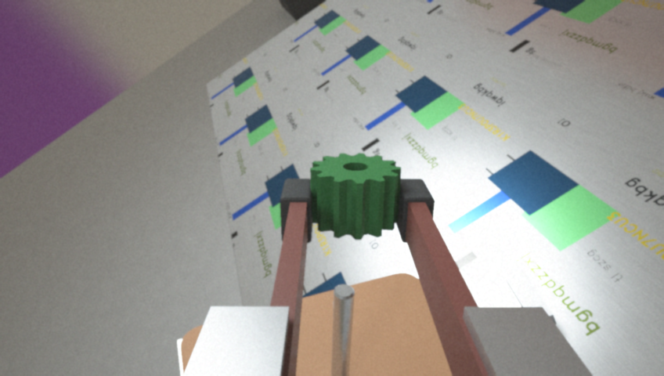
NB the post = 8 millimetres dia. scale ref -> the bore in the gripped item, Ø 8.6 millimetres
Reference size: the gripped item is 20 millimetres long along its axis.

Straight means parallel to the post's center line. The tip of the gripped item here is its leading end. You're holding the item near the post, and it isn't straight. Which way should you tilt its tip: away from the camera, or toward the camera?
away

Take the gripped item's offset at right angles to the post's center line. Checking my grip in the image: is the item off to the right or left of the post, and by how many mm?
Right, 2.1 mm

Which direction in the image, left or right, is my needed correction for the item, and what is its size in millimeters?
Left, 2.1 mm

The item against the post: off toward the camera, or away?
away

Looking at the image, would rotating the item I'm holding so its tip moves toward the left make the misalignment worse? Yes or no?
No

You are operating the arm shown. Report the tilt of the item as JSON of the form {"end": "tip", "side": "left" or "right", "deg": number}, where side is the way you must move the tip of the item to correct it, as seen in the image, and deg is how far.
{"end": "tip", "side": "left", "deg": 2}
